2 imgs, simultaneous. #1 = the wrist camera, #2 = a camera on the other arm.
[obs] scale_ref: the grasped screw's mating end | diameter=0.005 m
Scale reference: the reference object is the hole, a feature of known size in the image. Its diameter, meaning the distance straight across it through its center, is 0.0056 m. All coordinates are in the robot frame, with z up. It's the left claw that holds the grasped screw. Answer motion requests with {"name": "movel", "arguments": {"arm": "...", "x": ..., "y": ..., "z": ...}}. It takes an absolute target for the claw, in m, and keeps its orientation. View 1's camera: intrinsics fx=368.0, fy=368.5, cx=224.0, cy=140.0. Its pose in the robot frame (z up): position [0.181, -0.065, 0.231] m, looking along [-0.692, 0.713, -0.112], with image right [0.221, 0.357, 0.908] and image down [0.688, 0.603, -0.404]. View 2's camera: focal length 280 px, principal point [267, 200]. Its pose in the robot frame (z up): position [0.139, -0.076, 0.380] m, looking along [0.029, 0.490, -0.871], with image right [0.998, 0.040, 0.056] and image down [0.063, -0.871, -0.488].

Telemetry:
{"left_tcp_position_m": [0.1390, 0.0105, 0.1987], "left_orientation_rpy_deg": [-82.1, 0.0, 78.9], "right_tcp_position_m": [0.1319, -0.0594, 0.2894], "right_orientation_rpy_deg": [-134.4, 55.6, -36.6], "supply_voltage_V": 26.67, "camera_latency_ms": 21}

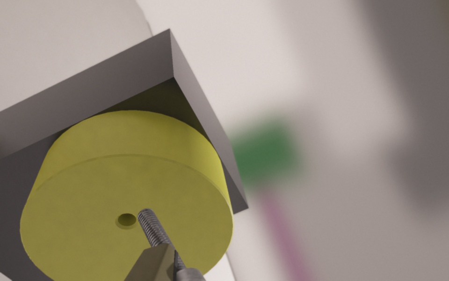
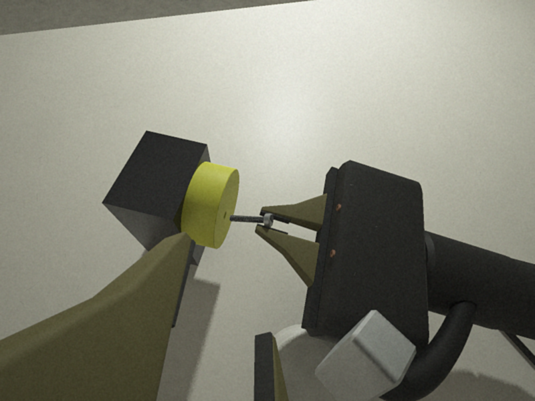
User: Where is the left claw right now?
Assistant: [0.1390, 0.0105, 0.1987]
